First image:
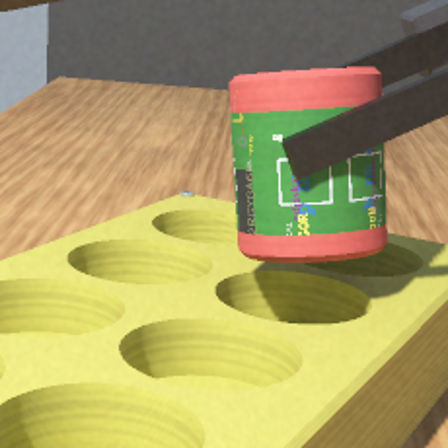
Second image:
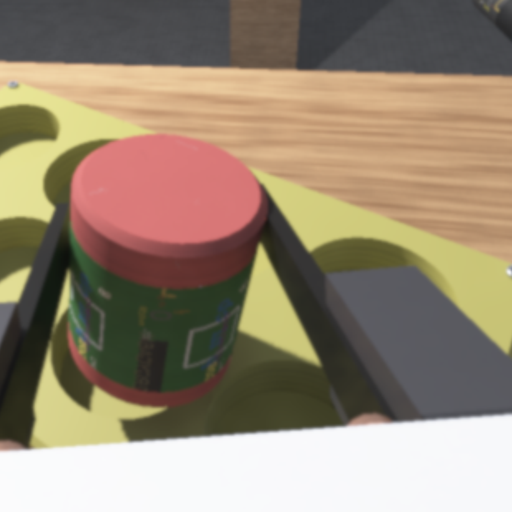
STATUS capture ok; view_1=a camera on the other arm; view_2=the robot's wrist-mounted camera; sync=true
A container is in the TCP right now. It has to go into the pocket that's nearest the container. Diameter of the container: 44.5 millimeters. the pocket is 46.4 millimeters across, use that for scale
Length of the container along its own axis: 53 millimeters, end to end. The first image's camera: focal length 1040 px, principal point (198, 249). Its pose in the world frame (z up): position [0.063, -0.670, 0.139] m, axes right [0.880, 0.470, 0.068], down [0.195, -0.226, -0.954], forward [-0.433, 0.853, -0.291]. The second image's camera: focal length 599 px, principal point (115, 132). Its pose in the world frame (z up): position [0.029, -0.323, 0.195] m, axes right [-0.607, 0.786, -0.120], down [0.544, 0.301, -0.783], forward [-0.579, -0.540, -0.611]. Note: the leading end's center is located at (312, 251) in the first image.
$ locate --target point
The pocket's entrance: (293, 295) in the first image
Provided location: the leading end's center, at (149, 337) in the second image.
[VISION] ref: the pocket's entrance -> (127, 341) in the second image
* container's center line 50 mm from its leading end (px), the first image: (304, 83)
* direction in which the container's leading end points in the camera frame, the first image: [0.06, 0.99, 0.14]
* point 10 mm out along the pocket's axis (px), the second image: (123, 321)
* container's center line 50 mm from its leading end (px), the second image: (168, 193)
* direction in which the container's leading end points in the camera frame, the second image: [-0.06, 0.84, 0.53]
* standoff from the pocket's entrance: 11 mm
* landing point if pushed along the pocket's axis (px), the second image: (153, 360)
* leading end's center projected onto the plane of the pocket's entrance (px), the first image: (308, 287)
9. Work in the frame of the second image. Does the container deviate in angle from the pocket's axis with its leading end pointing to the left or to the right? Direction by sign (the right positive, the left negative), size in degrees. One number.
-11
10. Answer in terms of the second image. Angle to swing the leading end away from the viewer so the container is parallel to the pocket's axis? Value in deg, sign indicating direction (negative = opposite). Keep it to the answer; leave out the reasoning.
5
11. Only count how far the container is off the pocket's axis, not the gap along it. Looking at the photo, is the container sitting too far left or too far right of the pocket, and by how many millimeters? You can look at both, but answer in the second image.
Too far right, 6 mm
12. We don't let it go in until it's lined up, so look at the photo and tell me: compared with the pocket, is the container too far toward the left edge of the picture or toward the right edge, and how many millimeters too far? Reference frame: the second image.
Toward the right edge, 6 mm
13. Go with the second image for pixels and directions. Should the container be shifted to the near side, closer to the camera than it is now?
No
